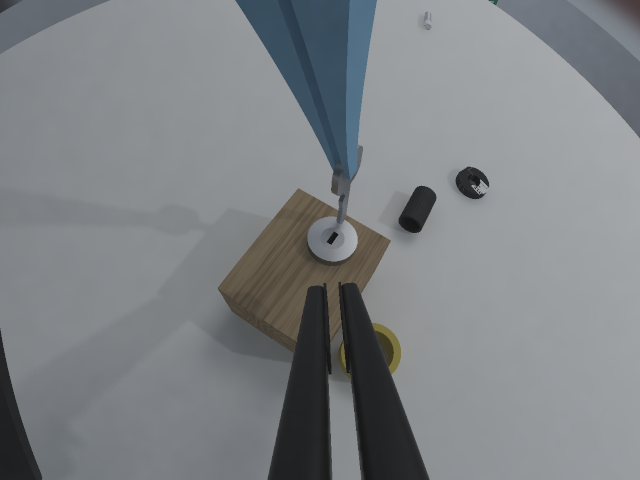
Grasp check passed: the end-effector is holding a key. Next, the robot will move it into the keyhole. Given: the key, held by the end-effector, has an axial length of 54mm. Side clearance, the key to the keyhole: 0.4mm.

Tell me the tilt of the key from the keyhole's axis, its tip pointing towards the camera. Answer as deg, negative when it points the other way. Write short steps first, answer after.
Tip at (340, 222)
30 mm back along its center line: (345, 187)
If it were straight, that would be at (347, 190)
The difference has a component of 1.7 px further from the camera
At about 1.69 px/mm, that's 1.7 / 1.69 = 1.0 mm
Its back end leans asin(1.0 / 30) = 2° that way, so its tip points nearer to the camera
Final answer: +2
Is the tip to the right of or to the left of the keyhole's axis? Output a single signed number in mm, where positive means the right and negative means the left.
+2.4
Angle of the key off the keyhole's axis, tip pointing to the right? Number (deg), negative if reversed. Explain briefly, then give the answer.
Tip at (340, 222)
30 mm back along its center line: (345, 187)
If it were straight, that would be at (347, 190)
The difference has a component of 3.3 px to the left
At about 2.11 px/mm, that's 3.3 / 2.11 = 1.6 mm
Its back end leans asin(1.6 / 30) = 3° that way, so its tip points to the right
Final answer: +3
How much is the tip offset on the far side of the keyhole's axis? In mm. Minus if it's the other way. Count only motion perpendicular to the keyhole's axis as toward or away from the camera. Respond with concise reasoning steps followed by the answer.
Tip at (340, 222), keyhole at (332, 238)
Gap along the axis ≈ 0.2 mm
Pushed straight in, it lands at (340, 222)
Its miss has a component of 17.3 px further from the camera
Scale that way ≈ 1.62 px/mm
Offset = 17.3 / 1.62 = 10.7 mm
Final answer: +10.7
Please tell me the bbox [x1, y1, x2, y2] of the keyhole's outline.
[326, 231, 338, 245]
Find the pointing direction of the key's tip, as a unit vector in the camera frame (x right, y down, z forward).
[-0.02, 0.50, 0.87]
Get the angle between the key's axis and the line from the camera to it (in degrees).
33 deg
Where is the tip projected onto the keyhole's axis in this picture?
(332, 238)
